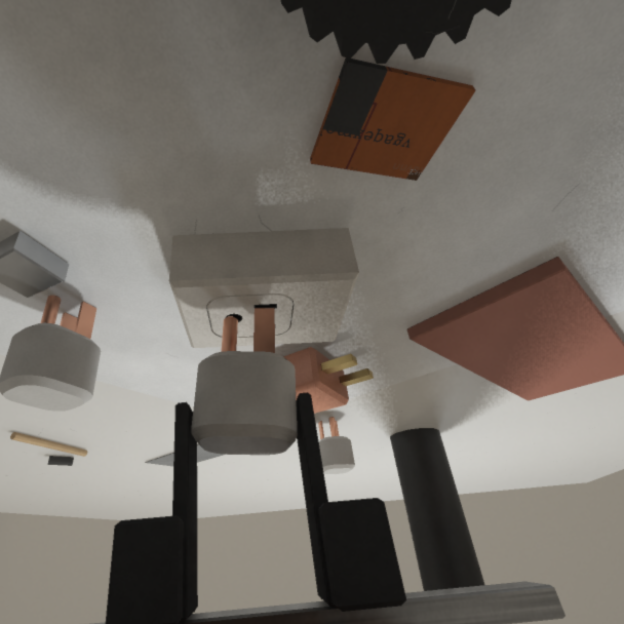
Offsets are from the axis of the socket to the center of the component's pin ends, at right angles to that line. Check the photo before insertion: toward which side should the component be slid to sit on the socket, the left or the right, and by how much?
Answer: The right, 0.7 mm
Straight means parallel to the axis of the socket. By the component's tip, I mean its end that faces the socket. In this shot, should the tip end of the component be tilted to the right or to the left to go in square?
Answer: It should be tilted to the left.
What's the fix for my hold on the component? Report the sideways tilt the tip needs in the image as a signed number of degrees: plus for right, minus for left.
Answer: -4.0°
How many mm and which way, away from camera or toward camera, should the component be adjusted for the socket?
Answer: 6.4 mm away from the camera.
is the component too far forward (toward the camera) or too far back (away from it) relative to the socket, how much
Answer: too far forward, 6.4 mm
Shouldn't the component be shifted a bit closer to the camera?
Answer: No
